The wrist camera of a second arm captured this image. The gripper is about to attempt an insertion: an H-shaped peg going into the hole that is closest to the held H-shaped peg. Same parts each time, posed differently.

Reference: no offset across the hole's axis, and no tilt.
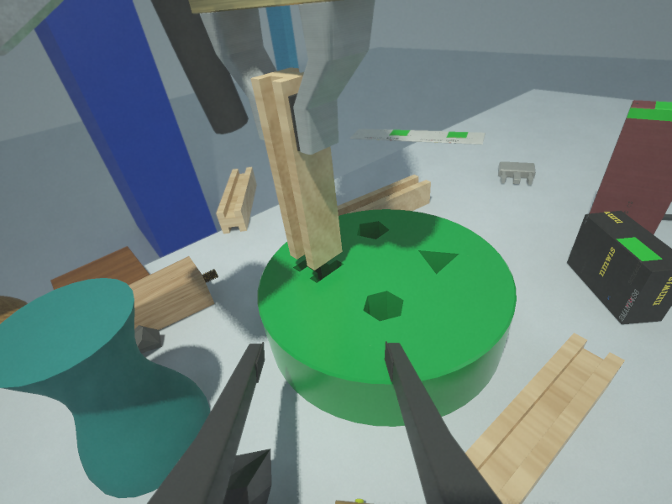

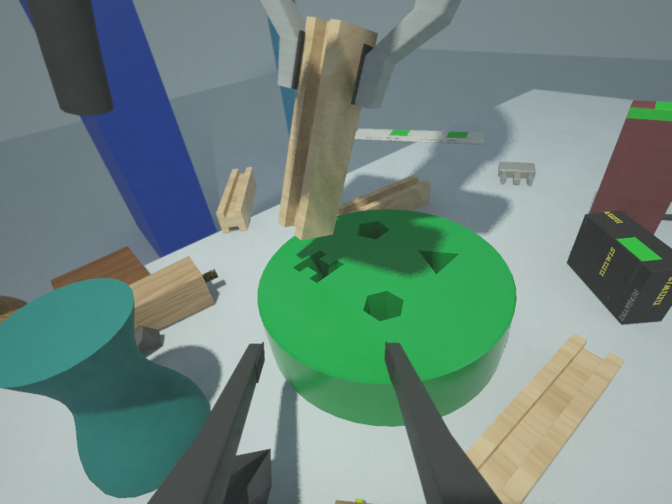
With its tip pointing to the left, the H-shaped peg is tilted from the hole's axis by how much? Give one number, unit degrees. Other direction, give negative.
19

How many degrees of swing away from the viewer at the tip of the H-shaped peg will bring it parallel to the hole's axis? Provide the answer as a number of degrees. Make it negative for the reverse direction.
7

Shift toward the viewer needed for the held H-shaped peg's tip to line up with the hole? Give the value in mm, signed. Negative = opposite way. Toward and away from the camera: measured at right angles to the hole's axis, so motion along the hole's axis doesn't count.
-2

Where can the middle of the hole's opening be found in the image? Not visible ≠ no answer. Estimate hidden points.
x=318, y=265

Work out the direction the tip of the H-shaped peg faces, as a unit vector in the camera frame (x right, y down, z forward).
[-0.20, 0.86, 0.46]

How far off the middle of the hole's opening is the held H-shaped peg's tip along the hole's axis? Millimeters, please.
30 mm

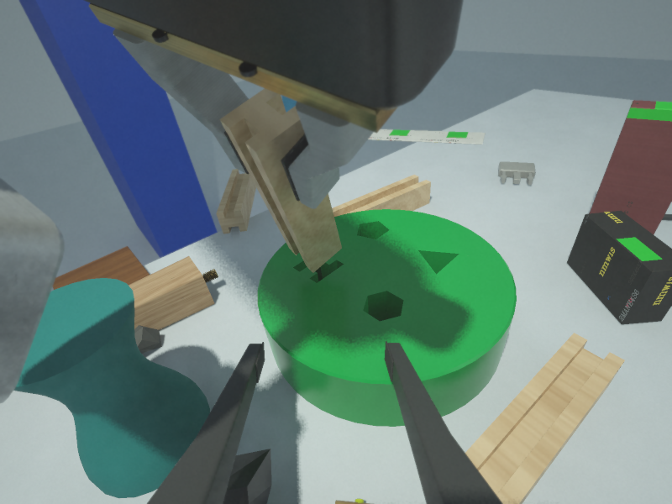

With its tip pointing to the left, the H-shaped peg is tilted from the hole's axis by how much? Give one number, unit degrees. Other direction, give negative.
-6

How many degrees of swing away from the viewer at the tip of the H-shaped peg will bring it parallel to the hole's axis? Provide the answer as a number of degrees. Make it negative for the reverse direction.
-25

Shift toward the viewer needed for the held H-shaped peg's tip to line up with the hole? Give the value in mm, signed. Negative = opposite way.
-2

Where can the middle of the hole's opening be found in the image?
x=318, y=265

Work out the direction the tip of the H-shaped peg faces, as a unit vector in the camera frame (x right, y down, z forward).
[0.13, 0.44, 0.89]

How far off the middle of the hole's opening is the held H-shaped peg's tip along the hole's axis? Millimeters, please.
15 mm

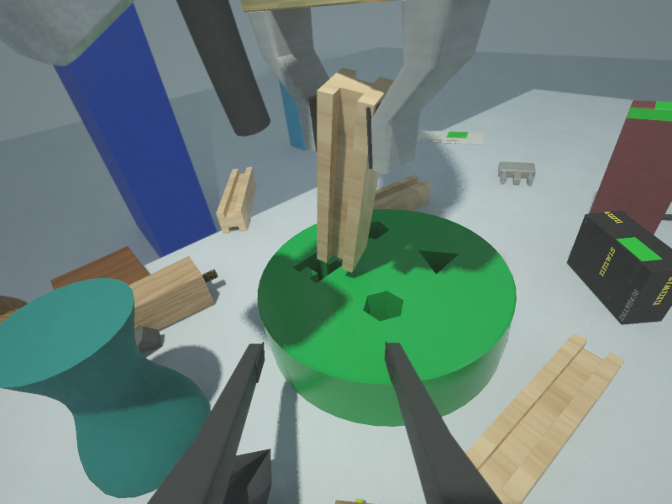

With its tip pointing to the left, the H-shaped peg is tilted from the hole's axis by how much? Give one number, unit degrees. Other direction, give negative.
7

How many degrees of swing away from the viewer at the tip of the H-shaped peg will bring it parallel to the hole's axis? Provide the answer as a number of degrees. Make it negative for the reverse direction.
-14

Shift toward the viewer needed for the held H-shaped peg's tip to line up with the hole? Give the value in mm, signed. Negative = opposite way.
-4

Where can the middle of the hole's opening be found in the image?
x=318, y=265

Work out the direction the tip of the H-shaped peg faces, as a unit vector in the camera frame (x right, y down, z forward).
[-0.04, 0.64, 0.77]

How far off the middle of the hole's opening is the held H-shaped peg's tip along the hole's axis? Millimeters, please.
11 mm

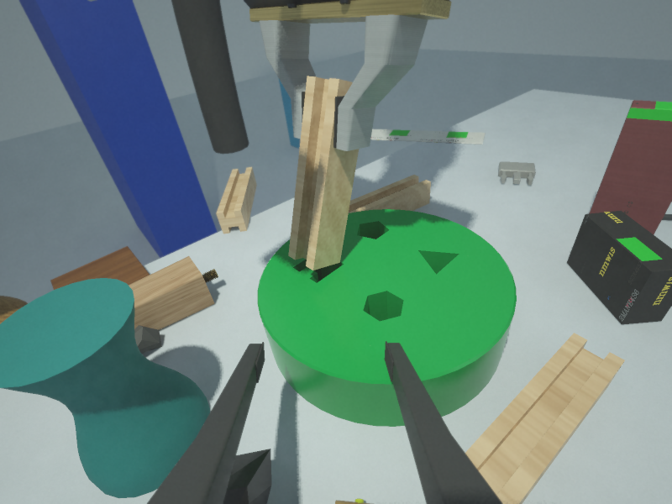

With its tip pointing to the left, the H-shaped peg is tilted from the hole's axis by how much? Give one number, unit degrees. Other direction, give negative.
16

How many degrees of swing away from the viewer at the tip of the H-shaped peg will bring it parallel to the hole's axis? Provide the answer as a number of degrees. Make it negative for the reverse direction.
12

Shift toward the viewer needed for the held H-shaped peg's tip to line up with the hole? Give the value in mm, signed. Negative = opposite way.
-1

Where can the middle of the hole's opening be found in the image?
x=318, y=265

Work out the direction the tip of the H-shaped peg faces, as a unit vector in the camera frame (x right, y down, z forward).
[-0.14, 0.91, 0.39]

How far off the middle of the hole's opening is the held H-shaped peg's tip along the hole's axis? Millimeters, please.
6 mm
